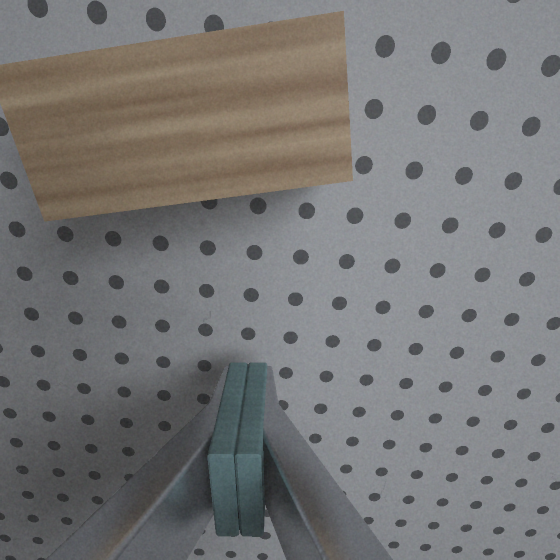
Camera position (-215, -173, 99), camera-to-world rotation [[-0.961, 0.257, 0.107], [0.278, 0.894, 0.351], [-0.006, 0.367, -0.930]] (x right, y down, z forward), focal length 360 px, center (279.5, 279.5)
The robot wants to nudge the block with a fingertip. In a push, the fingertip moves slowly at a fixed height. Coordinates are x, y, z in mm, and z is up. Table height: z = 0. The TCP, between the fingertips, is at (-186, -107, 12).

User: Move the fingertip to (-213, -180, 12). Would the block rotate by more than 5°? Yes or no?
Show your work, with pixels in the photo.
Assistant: The push goes from (249, 396) to (264, 107).
In the photo, it goes mostly up.
The center of mass is at (195, 128).
The push's line passes right of the center of mass.
Pushing up, right of the center of mass, turns it counterclockwise.
Answer: Yes

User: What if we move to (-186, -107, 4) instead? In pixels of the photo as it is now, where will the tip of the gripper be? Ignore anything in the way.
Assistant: (252, 379)
